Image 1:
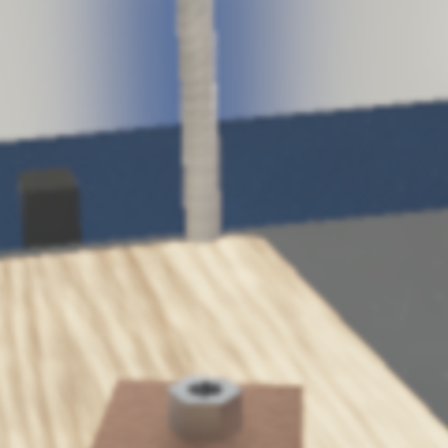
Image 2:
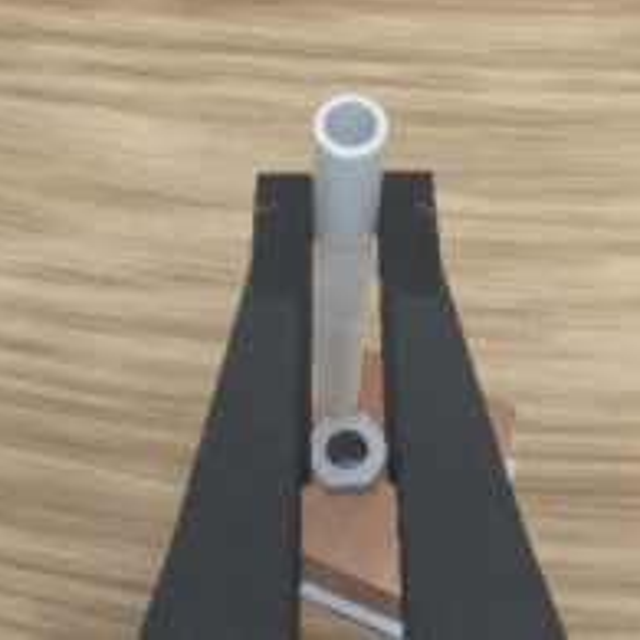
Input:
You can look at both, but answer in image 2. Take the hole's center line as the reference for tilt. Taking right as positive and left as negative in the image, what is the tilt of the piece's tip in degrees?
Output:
-5°
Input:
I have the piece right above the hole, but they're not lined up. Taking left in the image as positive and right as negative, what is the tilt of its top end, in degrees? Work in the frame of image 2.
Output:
-5°
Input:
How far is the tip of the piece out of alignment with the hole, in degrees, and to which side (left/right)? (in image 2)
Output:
5 degrees, left
